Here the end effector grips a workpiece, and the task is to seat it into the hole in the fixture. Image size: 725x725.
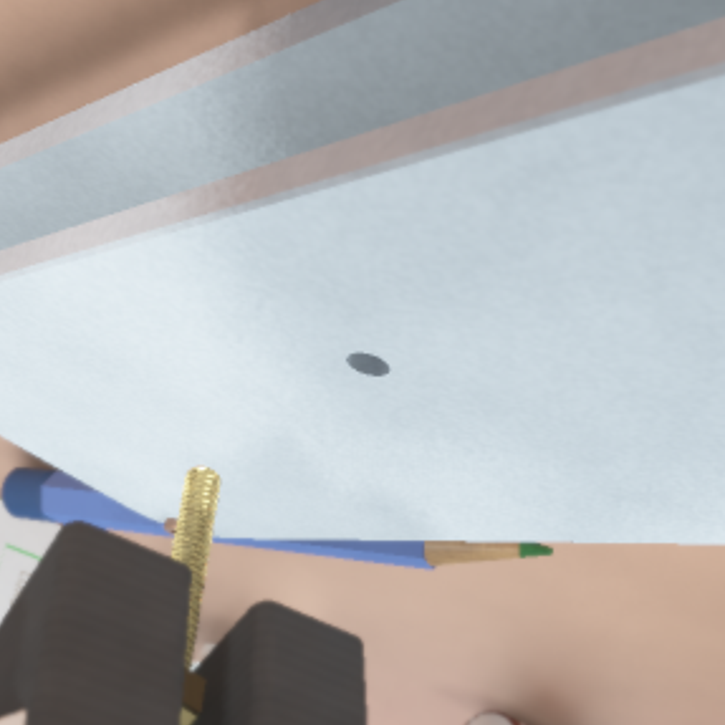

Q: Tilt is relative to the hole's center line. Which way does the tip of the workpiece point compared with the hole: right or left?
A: Left

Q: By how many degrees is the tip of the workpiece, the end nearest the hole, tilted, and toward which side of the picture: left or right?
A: 7° to the left

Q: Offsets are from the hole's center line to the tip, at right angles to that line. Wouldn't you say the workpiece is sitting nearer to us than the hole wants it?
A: Yes

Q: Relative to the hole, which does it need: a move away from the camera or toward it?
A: away

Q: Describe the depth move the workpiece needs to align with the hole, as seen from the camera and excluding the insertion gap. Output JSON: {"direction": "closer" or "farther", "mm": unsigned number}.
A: {"direction": "farther", "mm": 2.5}

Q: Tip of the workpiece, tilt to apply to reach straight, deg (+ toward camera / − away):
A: 21°

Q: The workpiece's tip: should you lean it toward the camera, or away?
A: toward

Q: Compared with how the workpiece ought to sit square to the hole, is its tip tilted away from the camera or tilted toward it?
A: Away from the camera

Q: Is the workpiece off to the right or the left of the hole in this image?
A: The left
